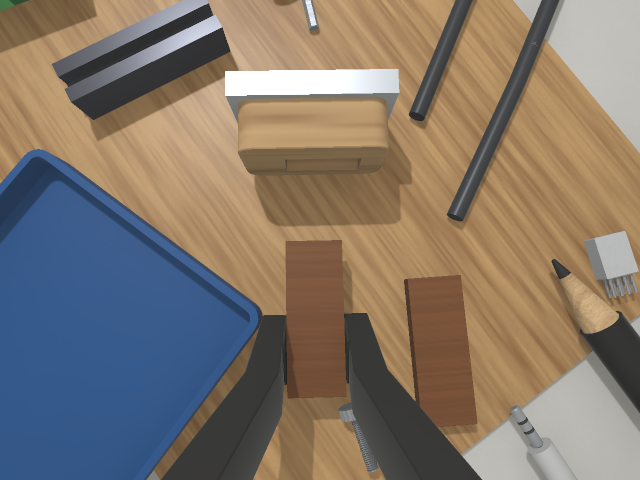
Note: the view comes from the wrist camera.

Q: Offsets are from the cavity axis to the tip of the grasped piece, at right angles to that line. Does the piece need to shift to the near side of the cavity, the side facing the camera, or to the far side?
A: near
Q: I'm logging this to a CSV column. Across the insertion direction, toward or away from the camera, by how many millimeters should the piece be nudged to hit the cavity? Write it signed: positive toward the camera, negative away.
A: 1.9
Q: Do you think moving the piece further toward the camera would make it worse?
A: No
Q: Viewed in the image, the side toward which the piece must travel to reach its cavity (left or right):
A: Right
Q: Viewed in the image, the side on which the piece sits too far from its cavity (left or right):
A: Left
